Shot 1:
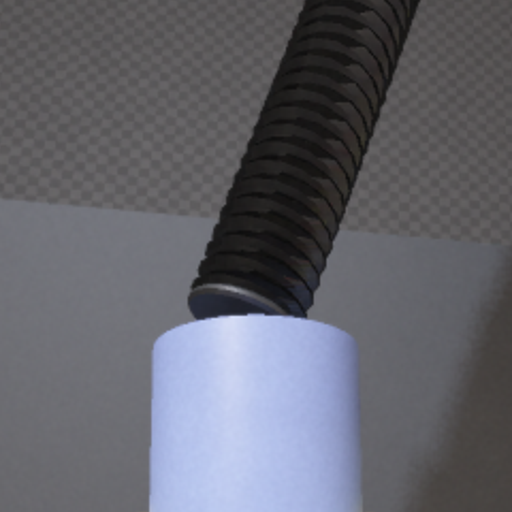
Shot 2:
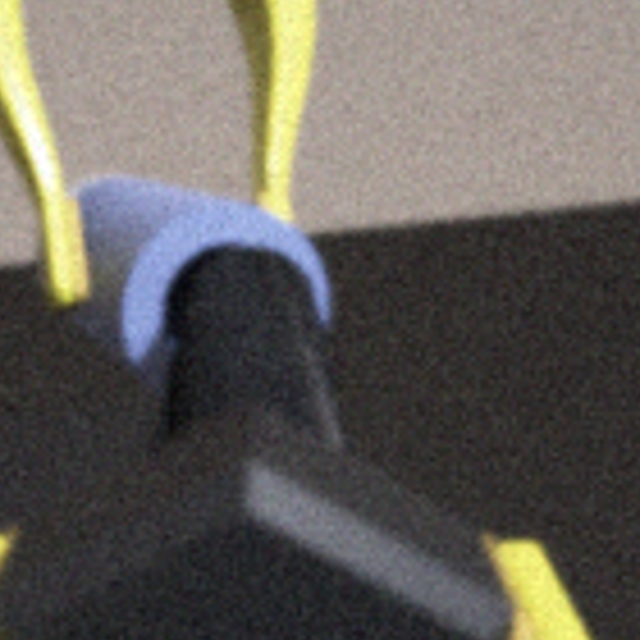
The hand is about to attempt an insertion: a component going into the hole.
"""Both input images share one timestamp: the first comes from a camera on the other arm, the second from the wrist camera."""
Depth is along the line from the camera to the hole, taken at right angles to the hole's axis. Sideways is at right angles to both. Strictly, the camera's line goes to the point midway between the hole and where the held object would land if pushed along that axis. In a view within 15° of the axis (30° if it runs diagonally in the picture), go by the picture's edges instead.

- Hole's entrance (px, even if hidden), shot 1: (255, 354)
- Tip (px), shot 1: (241, 325)
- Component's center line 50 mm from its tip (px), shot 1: (334, 79)
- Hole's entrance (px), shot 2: (228, 312)
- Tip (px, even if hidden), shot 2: (252, 306)
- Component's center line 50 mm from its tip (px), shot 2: (250, 408)
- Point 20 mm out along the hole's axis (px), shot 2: (272, 335)
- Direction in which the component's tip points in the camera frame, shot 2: [0.02, -0.35, 0.94]
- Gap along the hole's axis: 4.4 mm
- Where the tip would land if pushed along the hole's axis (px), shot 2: (242, 302)
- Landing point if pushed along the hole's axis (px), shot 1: (241, 351)

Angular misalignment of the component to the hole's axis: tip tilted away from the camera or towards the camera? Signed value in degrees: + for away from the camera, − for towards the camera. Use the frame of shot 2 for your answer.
15.4

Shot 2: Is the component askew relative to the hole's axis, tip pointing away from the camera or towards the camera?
Away

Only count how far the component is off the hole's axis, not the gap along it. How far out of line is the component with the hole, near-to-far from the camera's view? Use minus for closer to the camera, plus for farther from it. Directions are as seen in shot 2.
+1.4 mm

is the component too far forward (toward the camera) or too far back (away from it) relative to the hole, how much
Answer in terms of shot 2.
too far back, 1.4 mm

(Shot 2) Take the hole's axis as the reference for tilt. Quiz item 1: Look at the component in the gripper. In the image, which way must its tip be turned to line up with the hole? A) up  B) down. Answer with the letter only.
B

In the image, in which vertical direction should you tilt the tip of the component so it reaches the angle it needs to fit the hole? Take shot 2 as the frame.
Down

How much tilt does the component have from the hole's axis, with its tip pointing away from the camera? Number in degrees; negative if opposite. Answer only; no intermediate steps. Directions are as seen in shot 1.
-3.7
